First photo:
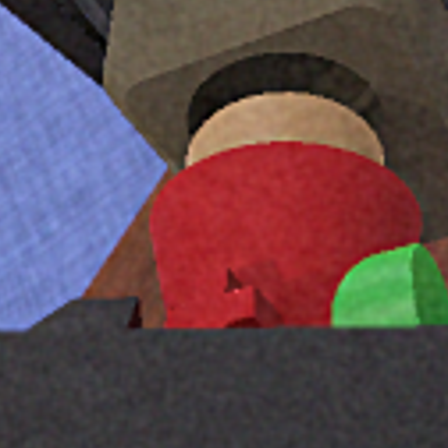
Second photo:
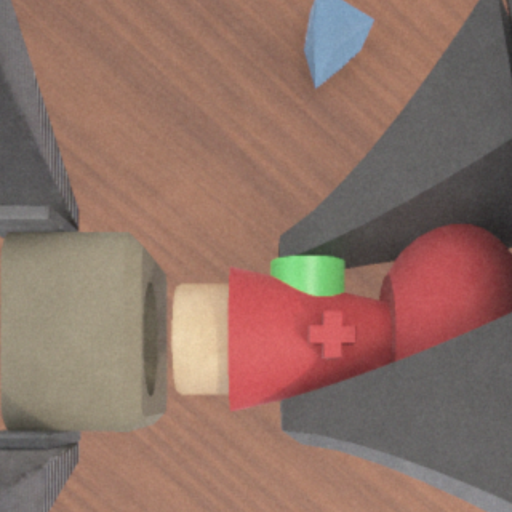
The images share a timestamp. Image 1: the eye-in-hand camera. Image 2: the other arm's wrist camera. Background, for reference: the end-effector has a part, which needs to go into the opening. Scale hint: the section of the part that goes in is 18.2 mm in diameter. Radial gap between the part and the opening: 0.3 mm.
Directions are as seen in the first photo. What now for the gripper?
It's lined up and straight, so slide it straight in.
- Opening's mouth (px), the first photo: (285, 124)
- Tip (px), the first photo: (285, 157)
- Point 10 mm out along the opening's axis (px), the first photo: (285, 204)
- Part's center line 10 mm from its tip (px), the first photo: (285, 242)
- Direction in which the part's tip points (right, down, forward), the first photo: [-0.01, -0.78, 0.62]
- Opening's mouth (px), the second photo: (150, 339)
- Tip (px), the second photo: (177, 339)
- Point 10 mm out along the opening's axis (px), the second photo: (211, 339)
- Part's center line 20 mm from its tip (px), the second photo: (298, 339)
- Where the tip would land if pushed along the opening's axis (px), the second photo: (150, 339)
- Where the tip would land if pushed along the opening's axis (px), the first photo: (285, 123)
